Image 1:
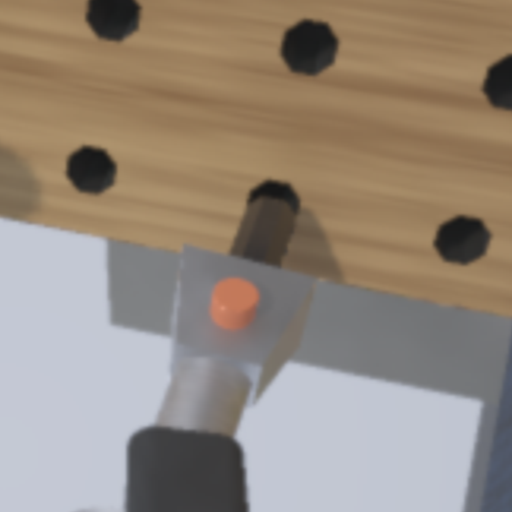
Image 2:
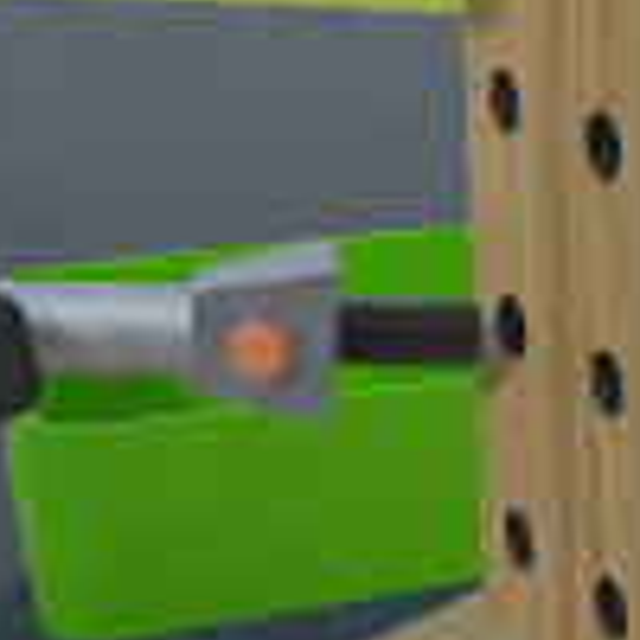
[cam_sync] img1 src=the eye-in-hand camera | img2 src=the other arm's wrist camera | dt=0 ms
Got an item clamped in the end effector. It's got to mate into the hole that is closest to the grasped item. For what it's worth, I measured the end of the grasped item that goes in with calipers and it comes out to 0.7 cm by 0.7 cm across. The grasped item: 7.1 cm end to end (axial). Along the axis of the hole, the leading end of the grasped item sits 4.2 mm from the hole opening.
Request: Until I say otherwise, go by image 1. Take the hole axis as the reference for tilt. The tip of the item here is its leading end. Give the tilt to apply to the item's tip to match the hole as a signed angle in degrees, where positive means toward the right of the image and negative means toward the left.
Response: -6°
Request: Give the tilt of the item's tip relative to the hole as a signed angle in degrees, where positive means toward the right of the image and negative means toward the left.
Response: +6°
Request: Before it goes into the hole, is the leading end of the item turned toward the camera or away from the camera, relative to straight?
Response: toward
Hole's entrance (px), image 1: [273, 204]
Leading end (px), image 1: [270, 216]
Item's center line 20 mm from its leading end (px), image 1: [234, 319]
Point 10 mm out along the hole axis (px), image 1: [267, 235]
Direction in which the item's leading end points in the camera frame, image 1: [0.35, -0.77, 0.54]
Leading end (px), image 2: [477, 333]
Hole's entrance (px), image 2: [511, 326]
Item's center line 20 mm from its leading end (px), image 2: [289, 330]
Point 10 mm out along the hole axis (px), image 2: [428, 342]
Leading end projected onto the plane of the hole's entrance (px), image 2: [512, 326]
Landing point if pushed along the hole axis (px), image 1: [273, 204]
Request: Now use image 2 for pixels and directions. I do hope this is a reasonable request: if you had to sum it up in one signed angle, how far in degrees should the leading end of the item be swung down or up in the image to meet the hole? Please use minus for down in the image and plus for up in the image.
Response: +12°
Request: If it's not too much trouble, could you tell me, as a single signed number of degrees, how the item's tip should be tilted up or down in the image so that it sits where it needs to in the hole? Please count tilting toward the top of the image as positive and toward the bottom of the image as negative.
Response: +12°
